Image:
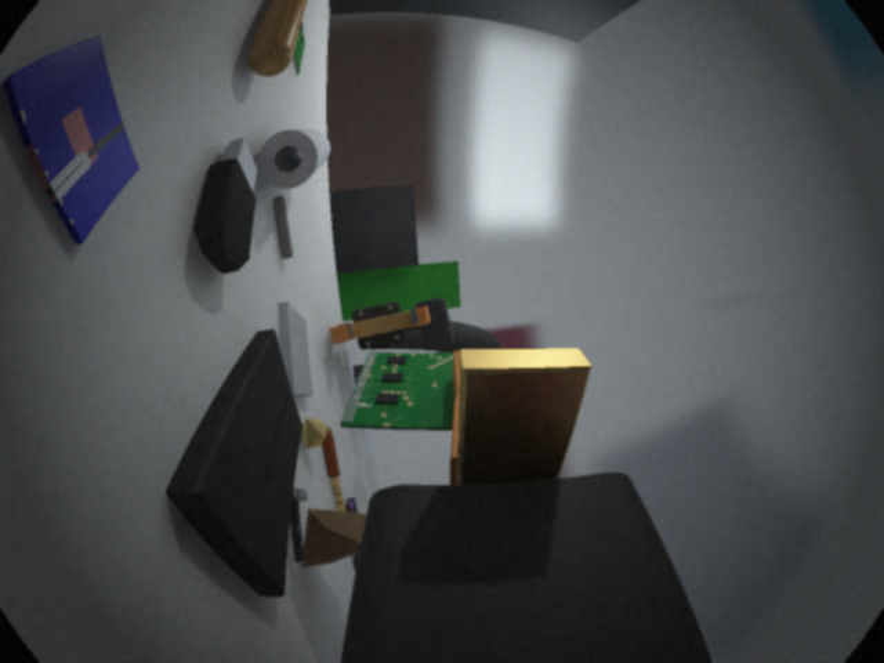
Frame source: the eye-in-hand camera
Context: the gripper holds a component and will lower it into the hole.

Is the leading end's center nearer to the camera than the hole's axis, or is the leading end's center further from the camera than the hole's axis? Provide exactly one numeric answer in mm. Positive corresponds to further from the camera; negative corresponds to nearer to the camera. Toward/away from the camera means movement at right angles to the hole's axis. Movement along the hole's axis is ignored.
8
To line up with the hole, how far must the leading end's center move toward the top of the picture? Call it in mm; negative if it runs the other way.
-15
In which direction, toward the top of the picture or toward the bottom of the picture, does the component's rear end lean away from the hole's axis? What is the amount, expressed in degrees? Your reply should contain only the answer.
down, 9°
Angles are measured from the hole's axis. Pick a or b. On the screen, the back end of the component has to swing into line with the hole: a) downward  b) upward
b
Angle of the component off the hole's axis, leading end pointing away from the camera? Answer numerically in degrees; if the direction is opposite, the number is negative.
10
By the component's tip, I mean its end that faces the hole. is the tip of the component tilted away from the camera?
yes
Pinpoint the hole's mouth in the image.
(278, 433)
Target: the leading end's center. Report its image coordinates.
(356, 384)
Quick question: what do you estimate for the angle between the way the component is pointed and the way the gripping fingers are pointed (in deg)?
90°
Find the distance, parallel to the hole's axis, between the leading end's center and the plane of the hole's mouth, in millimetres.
32 mm
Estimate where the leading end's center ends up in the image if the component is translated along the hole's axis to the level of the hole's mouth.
(279, 393)
